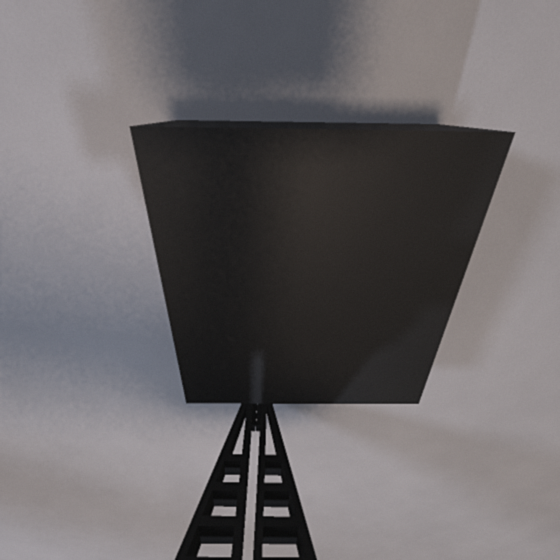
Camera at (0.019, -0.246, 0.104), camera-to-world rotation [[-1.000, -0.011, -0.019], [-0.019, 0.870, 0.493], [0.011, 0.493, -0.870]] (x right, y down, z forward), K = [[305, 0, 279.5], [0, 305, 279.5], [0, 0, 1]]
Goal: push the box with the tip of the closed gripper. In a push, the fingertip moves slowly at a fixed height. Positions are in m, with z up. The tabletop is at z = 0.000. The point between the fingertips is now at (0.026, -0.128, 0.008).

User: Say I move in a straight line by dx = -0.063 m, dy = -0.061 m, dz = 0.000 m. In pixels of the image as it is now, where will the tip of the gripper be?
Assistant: (426, 288)

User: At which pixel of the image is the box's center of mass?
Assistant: (305, 270)

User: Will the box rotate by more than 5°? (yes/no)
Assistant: yes

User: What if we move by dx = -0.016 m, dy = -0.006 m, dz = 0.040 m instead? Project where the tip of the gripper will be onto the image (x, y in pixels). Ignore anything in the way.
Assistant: (297, 484)

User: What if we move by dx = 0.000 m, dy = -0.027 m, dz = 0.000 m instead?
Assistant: (256, 355)

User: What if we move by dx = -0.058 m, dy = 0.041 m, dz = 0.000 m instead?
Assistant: (367, 452)
